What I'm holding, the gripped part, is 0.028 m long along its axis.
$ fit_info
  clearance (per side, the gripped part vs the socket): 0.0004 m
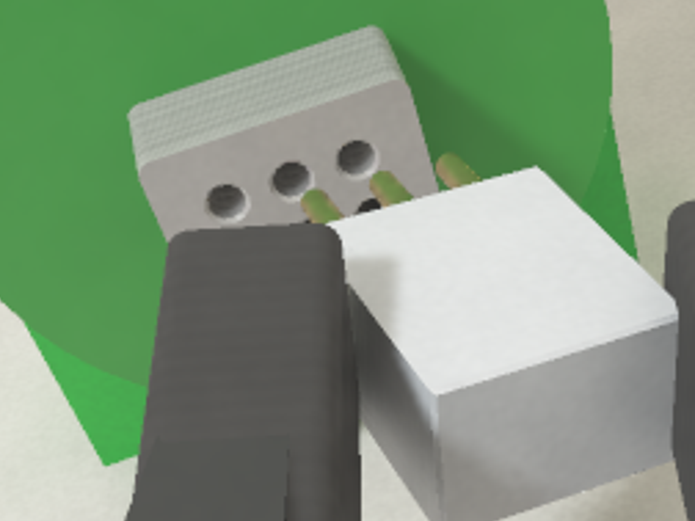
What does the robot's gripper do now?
Tilt the gripped part's rear end 11.0° left, pivoting on its tip. Roll it 10.9° counterclockwise, as seen from its rear end. Shift the gripped part 5.6 mm left and 1.9 mm farther from the camera. Then push it straight in.
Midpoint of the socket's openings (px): x=302, y=210
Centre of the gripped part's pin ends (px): x=385, y=215
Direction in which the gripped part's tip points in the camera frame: [-0.42, -0.59, 0.68]
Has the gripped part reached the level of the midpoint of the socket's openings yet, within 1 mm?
No
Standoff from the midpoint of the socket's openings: 7.3 mm
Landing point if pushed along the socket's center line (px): x=366, y=164
